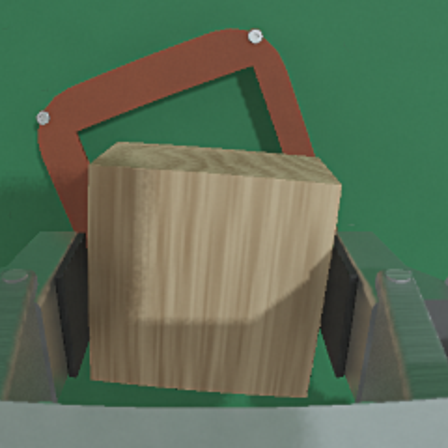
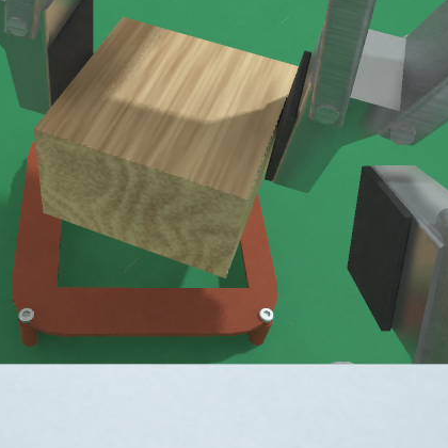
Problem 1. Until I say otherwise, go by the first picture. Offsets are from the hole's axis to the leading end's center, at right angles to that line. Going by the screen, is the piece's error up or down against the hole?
The error is down on the screen.
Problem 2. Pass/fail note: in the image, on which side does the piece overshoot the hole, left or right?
Right
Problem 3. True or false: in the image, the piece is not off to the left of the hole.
True
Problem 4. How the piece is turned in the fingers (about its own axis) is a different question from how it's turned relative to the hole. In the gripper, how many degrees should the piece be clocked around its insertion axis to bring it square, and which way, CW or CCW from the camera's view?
4° CCW
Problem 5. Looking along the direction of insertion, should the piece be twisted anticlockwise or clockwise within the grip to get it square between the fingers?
anticlockwise
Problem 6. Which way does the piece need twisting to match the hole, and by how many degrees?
Counterclockwise, 24°
